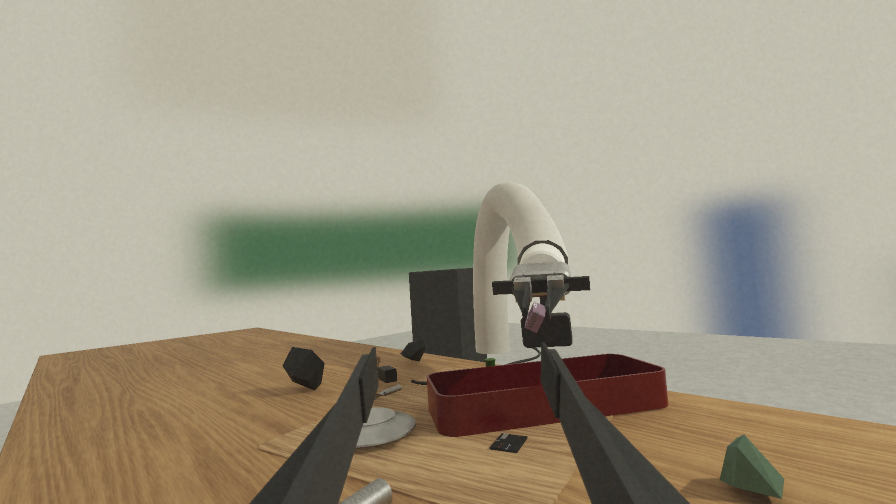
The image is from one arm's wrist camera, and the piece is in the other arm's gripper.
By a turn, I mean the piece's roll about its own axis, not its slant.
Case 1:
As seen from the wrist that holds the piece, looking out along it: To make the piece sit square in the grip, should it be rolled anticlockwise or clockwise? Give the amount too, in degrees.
Clockwise, 28.7 degrees
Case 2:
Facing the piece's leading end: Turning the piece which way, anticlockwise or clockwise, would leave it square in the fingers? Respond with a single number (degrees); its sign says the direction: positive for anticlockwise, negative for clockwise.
28.7
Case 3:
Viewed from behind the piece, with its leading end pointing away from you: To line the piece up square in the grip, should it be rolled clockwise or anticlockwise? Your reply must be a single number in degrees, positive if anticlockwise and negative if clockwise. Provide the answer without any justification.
-28.7
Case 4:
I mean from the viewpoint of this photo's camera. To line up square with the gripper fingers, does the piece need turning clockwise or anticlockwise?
Anticlockwise
